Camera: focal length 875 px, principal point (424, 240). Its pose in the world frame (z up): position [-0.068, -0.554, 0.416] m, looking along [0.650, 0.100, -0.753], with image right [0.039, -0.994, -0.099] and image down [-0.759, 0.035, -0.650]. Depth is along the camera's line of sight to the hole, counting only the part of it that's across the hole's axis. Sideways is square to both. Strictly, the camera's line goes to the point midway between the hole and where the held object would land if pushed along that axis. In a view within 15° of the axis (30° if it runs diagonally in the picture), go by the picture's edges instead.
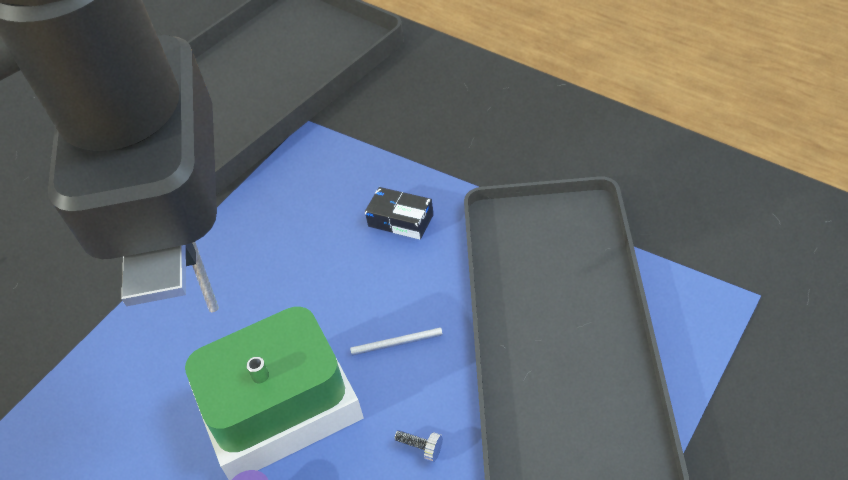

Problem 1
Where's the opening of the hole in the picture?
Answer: (255, 363)

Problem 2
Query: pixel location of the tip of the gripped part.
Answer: (213, 308)

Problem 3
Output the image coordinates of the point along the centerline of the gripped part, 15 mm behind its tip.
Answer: (204, 283)

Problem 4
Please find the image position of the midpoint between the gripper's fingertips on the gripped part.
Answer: (190, 245)

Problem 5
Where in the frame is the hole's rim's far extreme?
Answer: (252, 359)

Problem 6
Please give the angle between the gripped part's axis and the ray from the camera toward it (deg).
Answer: 53.9°

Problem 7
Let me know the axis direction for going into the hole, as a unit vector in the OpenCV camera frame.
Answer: [0.10, 0.65, 0.75]

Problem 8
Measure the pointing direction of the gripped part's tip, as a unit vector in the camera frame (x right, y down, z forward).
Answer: [0.14, 0.80, 0.58]

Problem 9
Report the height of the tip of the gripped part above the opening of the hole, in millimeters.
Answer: 49.3 mm

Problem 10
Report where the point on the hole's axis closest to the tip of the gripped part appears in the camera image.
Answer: (228, 304)

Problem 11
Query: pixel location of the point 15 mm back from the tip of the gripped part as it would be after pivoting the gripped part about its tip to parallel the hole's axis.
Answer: (204, 288)

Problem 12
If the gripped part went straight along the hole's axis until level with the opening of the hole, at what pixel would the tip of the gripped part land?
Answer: (241, 367)

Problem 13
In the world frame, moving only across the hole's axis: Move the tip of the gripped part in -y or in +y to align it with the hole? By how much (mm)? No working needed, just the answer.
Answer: -y, 6.5 mm

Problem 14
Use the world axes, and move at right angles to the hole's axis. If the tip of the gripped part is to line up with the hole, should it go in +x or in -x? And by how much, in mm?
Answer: +x, 2.1 mm

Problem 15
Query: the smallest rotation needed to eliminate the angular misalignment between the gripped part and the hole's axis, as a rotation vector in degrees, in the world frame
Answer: [3, -13, 0]

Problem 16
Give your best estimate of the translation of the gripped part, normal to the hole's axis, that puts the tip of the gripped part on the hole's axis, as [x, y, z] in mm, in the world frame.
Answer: [2.1, -6.5, 0.0]

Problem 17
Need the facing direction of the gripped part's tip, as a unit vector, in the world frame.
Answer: [-0.23, -0.05, -0.97]

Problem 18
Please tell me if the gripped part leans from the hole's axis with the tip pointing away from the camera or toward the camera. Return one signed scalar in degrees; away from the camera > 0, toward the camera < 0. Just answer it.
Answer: -13.1
